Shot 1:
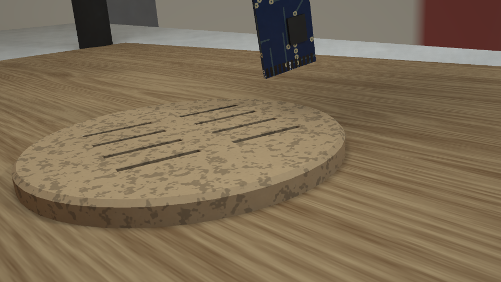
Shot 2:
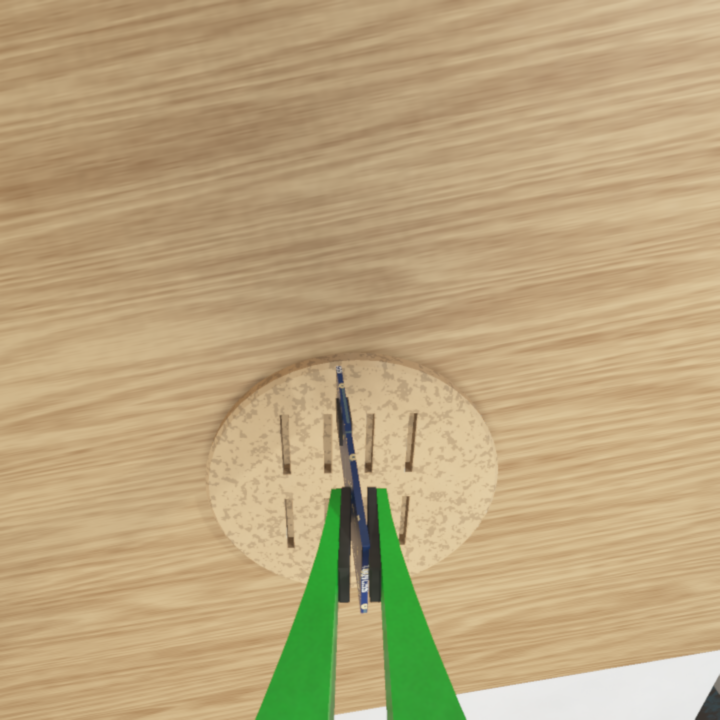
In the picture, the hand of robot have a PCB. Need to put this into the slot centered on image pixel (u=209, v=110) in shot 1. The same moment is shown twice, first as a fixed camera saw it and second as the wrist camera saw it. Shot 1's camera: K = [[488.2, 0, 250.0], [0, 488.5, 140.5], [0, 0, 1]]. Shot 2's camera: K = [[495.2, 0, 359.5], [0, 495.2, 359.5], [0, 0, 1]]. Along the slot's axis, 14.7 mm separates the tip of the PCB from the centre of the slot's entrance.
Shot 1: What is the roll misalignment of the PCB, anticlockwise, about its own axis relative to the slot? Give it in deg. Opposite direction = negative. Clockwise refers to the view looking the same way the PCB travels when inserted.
+2
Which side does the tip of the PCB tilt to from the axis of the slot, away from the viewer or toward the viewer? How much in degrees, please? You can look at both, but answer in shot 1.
7° away
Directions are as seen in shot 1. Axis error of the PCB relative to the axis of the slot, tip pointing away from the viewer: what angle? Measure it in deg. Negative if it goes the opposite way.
+7
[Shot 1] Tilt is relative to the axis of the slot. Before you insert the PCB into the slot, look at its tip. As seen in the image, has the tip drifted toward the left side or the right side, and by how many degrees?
The right side, 5 degrees
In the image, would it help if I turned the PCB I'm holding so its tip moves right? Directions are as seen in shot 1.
No
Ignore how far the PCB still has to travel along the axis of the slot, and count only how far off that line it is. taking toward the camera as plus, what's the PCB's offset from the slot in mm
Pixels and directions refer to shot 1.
+2.3 mm
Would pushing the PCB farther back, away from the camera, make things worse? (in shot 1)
No
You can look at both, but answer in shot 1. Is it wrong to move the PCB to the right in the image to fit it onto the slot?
Yes
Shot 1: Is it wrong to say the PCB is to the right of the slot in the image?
No
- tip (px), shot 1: [290, 69]
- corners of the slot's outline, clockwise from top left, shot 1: [178, 115], [235, 104], [238, 105], [181, 117]
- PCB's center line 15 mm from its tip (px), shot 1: [285, 32]
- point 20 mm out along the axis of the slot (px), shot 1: [204, 62]
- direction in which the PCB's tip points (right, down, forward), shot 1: [0.15, 0.90, 0.42]
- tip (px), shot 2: [339, 398]
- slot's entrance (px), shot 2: [285, 445]
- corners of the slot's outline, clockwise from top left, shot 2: [279, 415], [287, 415], [290, 474], [283, 474]
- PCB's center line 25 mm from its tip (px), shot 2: [347, 458]
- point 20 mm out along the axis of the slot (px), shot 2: [280, 484]
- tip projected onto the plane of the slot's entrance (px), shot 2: [338, 375]
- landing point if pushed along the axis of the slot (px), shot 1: [292, 105]
